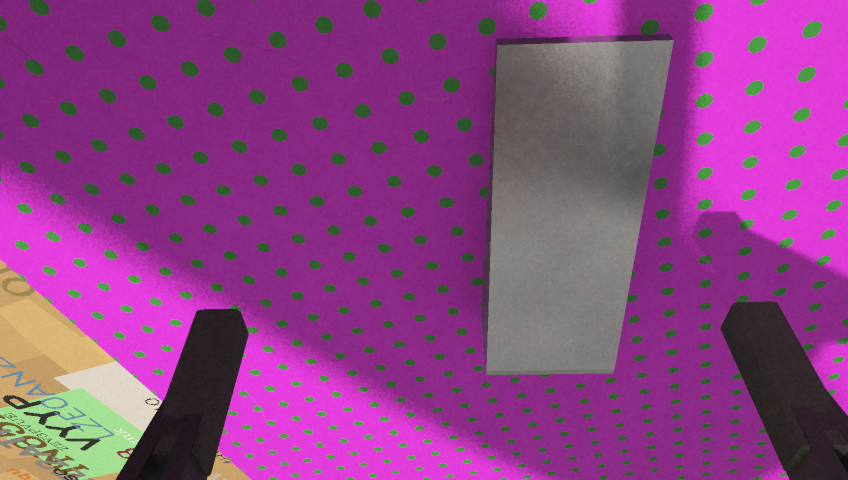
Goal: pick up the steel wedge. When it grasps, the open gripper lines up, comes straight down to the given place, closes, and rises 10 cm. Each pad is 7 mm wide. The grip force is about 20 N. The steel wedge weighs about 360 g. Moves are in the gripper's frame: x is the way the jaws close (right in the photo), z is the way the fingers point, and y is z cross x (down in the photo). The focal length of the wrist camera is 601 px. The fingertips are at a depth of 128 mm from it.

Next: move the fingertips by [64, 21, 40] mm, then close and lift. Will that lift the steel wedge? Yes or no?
No

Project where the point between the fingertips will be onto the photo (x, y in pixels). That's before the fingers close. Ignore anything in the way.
[696, 252]

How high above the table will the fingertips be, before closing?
4 mm

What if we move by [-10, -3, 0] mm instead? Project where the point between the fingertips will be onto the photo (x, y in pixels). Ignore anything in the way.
[436, 313]

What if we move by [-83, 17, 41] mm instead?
[180, 247]

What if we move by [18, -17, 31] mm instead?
[556, 166]

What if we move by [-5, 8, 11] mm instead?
[458, 306]

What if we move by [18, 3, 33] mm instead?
[545, 224]

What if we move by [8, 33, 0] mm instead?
[509, 401]

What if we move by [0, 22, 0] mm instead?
[479, 378]

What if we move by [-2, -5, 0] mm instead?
[472, 303]
